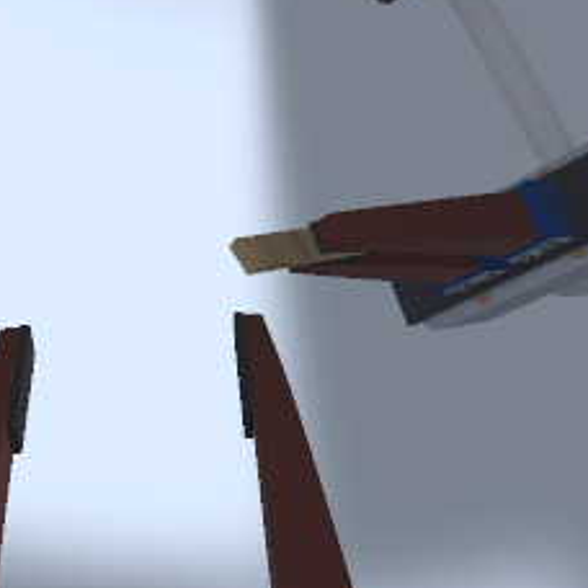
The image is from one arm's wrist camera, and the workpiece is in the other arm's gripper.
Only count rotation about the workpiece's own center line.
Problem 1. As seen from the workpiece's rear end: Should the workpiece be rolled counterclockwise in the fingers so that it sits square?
Yes

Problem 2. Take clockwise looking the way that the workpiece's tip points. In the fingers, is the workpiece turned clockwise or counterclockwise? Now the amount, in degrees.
13 degrees clockwise

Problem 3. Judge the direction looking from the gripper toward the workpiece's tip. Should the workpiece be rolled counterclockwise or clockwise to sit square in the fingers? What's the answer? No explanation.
Counterclockwise
